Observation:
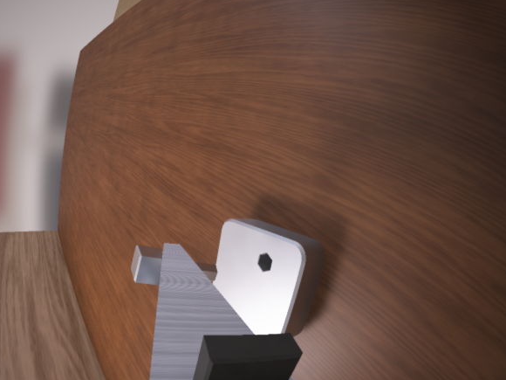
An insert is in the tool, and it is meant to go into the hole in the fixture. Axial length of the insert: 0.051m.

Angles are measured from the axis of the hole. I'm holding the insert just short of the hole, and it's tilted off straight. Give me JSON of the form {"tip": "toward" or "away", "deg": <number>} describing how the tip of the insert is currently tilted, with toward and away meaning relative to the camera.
{"tip": "toward", "deg": 9}

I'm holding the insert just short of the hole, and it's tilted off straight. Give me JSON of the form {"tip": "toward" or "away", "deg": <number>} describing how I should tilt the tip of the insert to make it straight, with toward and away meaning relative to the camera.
{"tip": "away", "deg": 9}

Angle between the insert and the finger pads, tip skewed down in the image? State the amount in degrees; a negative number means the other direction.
9

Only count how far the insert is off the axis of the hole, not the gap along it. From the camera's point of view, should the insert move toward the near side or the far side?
Toward the near side.

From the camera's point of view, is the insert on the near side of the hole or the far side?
The far side.

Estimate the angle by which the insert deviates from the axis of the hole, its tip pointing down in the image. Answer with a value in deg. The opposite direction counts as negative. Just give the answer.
13

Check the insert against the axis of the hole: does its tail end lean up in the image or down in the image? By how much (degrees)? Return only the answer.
13 degrees up

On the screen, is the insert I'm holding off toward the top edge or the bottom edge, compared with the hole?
bottom

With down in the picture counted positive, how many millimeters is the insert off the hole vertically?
2 mm

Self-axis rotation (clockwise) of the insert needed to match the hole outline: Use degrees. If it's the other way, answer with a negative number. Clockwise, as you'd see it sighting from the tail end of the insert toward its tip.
-5

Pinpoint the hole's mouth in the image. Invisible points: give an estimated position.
[264, 262]

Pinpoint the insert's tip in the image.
[213, 272]

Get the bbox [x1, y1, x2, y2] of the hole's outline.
[257, 253, 271, 271]

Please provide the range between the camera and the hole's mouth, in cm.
19.2 cm

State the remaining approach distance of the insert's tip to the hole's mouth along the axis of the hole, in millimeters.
38 mm

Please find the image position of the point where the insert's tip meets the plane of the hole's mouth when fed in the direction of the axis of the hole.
[253, 266]

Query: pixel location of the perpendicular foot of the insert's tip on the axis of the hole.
[224, 268]
